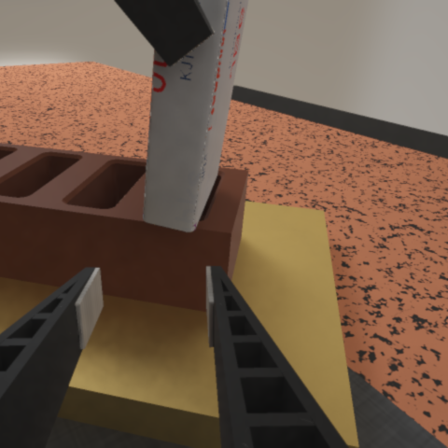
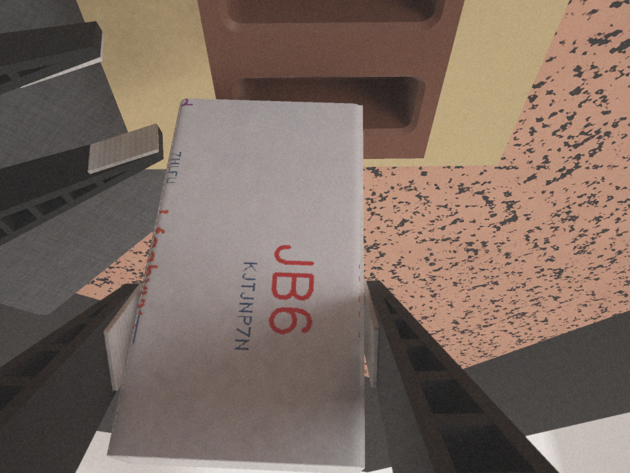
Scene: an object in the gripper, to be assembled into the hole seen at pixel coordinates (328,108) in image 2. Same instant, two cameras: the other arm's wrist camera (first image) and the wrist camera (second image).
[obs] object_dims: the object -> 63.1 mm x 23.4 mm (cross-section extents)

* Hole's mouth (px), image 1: (191,190)
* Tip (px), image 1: (184,194)
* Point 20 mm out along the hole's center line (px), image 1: (192,154)
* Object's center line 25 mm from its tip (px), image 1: (190,145)
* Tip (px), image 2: (272,123)
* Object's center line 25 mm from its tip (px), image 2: (266,181)
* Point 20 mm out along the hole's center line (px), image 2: (330,148)
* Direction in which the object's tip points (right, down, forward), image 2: [0.04, -0.88, 0.47]
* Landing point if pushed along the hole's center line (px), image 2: (272,110)
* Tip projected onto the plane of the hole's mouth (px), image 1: (184,206)

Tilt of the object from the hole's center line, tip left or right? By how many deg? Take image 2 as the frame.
3.2° right

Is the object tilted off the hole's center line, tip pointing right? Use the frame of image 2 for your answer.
Yes

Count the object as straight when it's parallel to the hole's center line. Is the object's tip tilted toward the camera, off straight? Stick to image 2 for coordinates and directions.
Yes.

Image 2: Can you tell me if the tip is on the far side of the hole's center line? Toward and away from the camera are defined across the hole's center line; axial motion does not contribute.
Yes

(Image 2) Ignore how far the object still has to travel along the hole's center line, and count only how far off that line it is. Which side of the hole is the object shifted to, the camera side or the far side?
The far side, 1.0 mm.

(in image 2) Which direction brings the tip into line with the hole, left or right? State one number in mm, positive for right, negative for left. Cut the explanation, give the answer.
+20.2

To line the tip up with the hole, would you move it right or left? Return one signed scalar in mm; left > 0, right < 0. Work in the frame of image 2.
-20.2
